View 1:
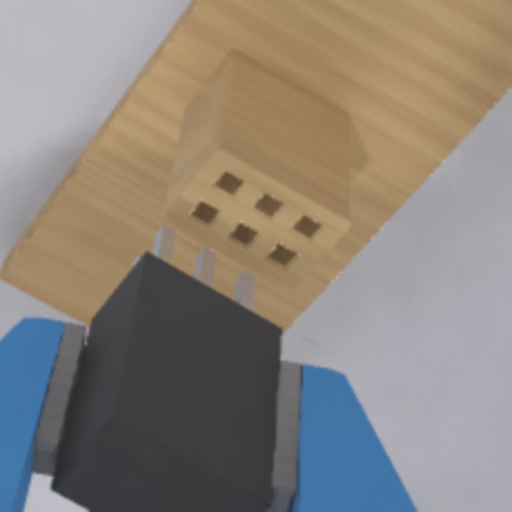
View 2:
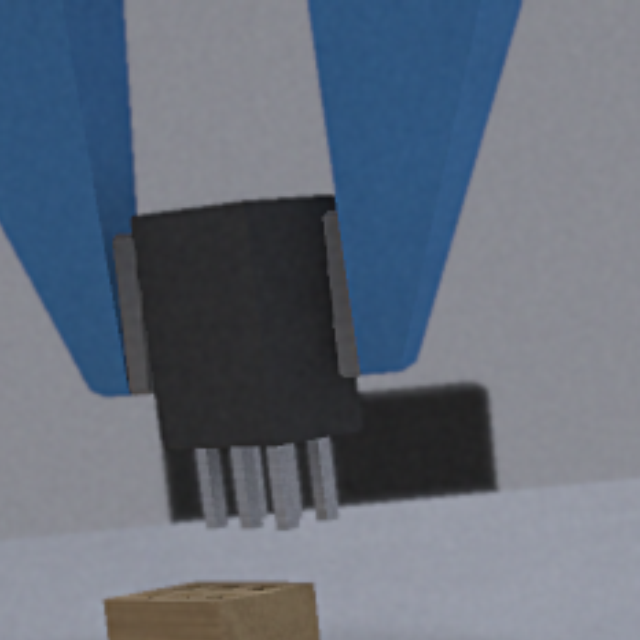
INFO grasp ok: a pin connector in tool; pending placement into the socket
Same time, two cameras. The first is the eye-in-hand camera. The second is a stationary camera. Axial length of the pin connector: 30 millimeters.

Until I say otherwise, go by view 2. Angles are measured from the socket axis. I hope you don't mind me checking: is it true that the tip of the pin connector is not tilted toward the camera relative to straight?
Yes

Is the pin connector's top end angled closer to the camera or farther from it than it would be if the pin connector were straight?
It's angled closer to the camera.

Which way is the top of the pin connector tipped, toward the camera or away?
toward

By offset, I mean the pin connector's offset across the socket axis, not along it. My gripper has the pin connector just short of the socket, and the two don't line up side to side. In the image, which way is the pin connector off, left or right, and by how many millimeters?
Right, 6.7 mm

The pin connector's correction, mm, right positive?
-6.7 mm
